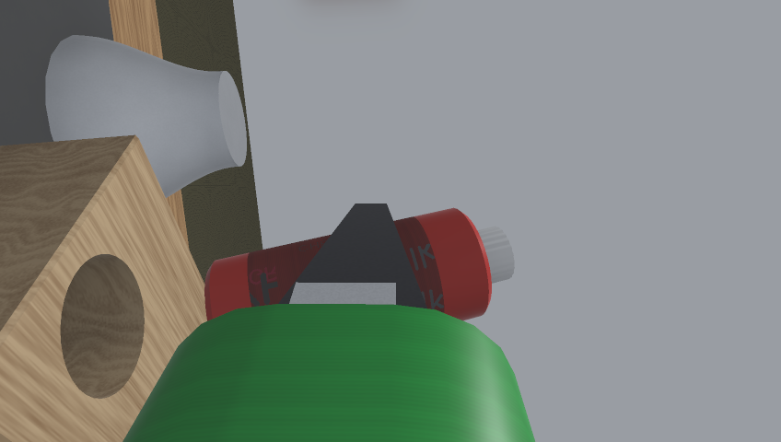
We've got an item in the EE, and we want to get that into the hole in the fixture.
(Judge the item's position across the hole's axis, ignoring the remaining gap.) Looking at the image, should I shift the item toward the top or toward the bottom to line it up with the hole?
Shift it toward the top of the image.
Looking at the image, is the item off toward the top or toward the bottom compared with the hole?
It's off toward the bottom of the image.
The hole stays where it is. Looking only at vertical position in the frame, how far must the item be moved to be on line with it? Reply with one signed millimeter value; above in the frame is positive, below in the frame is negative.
+2.9 mm
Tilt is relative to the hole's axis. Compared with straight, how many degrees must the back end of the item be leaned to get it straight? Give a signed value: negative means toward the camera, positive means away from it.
-4°
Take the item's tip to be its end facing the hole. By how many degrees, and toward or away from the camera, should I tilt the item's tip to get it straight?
4 degrees, away from the camera.
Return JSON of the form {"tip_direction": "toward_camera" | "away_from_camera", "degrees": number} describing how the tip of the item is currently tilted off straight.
{"tip_direction": "toward_camera", "degrees": 4}
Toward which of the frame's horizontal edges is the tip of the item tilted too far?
Toward the bottom edge
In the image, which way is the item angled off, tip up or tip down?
Tip down
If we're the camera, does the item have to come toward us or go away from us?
toward us
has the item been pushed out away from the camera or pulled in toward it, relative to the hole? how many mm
pushed out away from the camera, 1.8 mm
